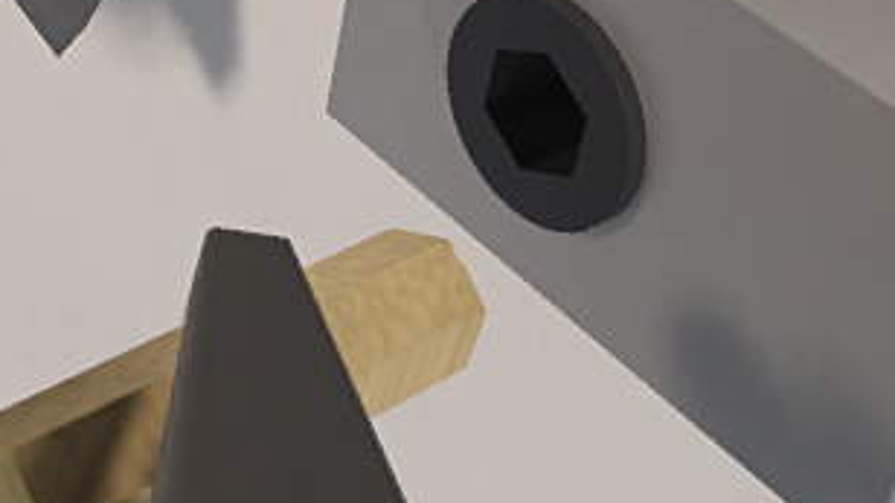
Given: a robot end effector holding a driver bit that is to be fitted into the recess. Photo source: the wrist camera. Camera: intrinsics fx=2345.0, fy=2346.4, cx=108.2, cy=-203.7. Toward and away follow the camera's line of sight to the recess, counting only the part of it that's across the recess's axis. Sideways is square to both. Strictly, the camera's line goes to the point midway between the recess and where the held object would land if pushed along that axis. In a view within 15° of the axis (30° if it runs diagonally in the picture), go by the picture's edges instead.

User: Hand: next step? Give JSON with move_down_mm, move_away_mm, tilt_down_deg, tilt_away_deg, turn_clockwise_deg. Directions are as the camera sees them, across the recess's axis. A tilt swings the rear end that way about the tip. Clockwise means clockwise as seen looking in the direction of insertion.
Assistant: {"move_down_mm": -7.2, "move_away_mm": 6.0, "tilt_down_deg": -1, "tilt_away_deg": 6, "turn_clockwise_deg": -3}
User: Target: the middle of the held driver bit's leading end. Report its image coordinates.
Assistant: (434, 294)
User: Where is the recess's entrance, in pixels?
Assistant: (534, 112)
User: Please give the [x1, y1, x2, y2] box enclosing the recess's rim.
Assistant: [485, 49, 585, 176]
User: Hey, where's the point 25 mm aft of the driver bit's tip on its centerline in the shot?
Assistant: (96, 463)
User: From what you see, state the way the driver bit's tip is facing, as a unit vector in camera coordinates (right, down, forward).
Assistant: [0.75, -0.20, 0.63]
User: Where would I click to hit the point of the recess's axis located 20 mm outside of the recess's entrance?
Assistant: (289, 216)
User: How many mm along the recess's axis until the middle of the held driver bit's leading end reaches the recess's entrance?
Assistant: 17.2 mm
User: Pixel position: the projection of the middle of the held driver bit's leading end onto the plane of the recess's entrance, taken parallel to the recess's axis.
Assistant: (645, 195)
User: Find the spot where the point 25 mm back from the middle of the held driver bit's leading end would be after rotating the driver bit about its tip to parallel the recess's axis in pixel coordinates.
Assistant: (68, 465)
